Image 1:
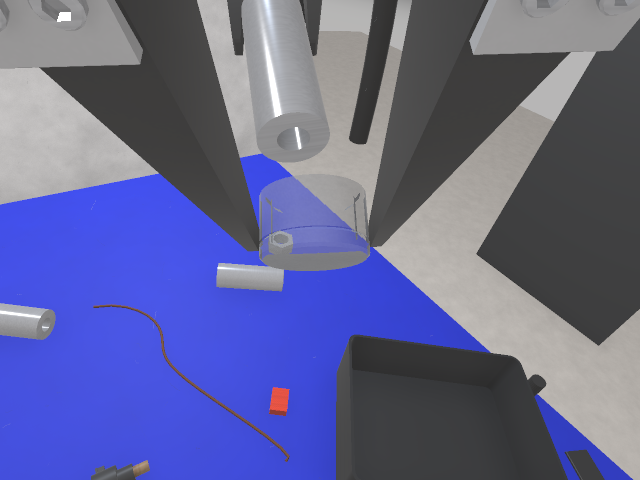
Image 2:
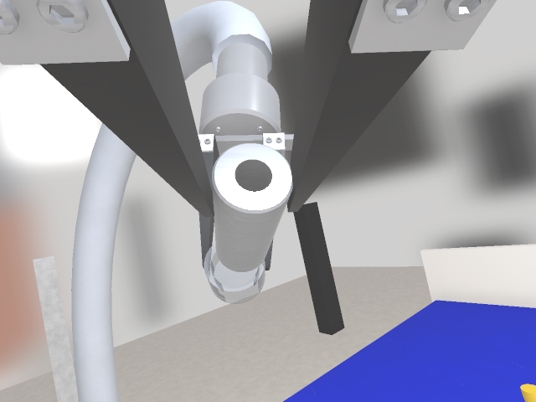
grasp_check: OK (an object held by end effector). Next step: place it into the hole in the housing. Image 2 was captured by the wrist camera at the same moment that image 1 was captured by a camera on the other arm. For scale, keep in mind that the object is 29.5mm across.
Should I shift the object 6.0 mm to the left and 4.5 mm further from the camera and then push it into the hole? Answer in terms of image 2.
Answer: Not yet. Swing the object's tail end 5° to the left and 10° further from the camera, pivoting on its tip. Then make that move, and guide it straight in.
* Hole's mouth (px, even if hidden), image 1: (312, 197)
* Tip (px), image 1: (293, 139)
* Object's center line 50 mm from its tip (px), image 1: (278, 53)
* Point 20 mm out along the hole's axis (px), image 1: (311, 149)
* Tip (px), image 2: (241, 246)
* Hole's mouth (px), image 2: (234, 262)
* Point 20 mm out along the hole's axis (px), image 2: (231, 247)
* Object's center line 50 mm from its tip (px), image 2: (248, 209)
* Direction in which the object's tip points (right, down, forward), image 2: [-0.13, 0.44, 0.89]
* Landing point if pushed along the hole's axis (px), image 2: (244, 266)
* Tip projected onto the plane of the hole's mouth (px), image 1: (295, 201)

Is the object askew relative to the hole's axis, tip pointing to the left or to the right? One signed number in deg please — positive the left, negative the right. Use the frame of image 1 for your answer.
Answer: -7

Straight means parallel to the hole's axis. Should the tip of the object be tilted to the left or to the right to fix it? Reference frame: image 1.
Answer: The tip should be tilted to the left.
